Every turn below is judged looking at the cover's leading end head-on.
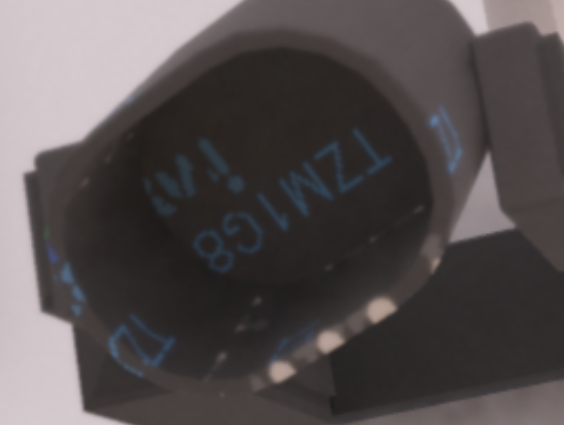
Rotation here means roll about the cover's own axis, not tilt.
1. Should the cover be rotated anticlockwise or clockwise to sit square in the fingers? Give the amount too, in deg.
Clockwise, 20.4 degrees
